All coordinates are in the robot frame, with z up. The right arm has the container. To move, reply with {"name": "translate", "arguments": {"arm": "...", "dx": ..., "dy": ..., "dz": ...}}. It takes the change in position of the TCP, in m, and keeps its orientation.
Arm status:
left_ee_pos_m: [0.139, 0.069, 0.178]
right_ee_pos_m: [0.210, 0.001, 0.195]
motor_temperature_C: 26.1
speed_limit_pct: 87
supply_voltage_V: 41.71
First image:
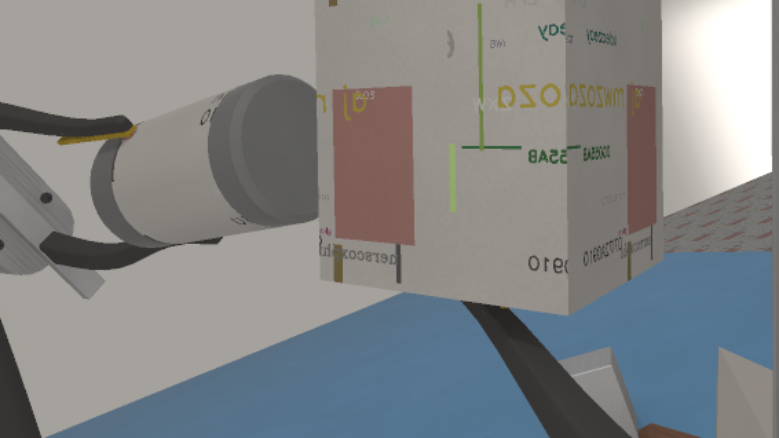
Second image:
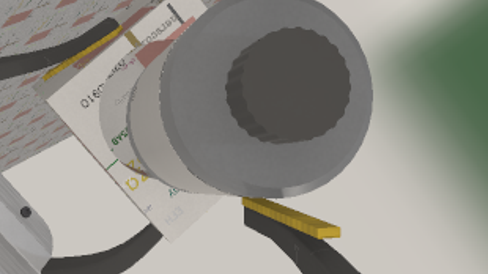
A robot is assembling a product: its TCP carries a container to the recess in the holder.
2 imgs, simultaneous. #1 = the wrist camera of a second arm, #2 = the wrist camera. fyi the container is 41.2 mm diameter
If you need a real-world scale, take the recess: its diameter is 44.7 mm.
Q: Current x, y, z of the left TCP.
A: [0.139, 0.069, 0.178]
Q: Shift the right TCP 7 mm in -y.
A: {"name": "translate", "arguments": {"arm": "right", "dx": 0.000, "dy": -0.007, "dz": 0.000}}
